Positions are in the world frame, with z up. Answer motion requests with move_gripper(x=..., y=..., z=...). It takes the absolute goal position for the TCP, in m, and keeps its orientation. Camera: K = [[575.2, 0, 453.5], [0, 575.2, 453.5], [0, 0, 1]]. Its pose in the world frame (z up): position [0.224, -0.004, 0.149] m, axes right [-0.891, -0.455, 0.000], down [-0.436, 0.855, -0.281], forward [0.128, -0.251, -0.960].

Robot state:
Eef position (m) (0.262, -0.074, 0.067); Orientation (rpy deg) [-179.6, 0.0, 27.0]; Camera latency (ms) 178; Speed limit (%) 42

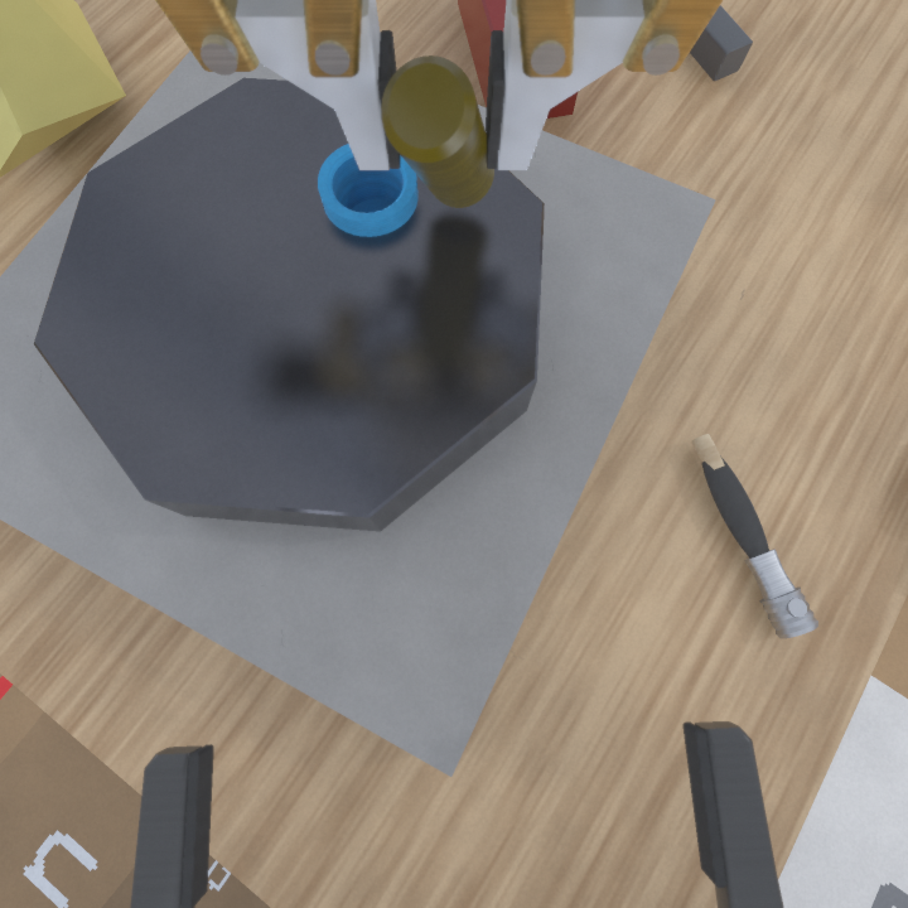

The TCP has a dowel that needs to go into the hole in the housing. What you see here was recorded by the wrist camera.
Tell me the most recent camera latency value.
178 ms
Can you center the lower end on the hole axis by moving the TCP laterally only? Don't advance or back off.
move_gripper(x=0.280, y=-0.066, z=0.067)
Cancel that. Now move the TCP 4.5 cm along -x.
move_gripper(x=0.217, y=-0.074, z=0.067)
